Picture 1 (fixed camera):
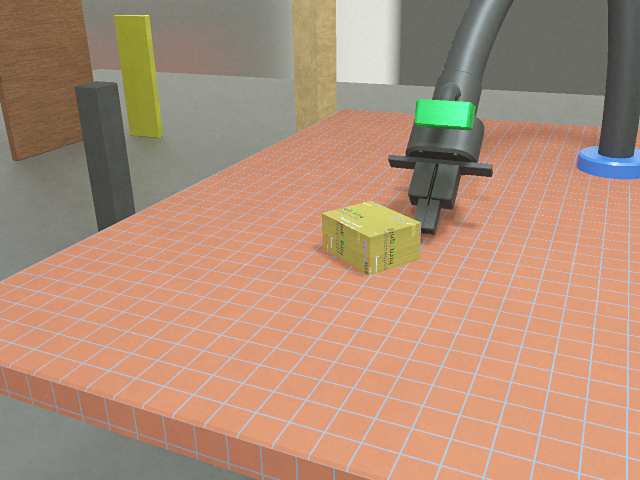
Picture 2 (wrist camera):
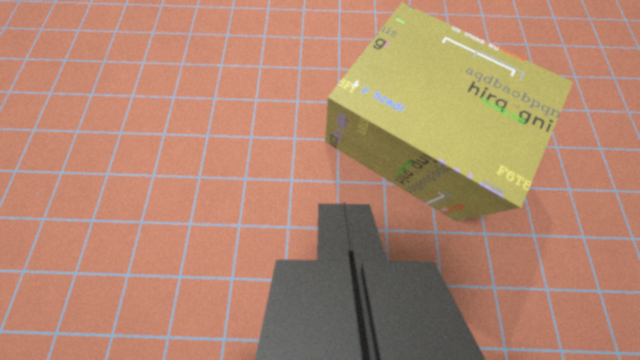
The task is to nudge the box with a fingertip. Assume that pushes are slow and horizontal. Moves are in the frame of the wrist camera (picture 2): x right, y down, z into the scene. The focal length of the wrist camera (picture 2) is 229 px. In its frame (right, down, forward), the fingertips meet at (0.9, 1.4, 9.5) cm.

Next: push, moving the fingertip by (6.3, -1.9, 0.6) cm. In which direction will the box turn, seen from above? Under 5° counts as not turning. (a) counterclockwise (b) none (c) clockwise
a

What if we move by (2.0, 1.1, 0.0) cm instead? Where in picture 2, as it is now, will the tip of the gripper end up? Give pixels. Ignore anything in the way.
(391, 242)
